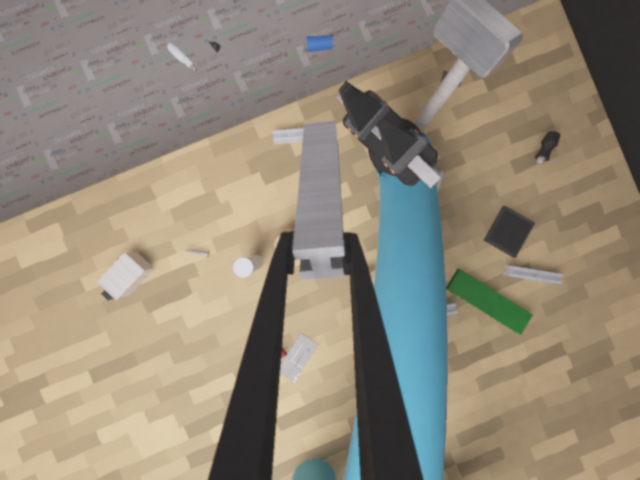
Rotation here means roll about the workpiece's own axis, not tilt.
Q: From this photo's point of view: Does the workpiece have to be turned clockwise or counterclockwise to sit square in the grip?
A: clockwise
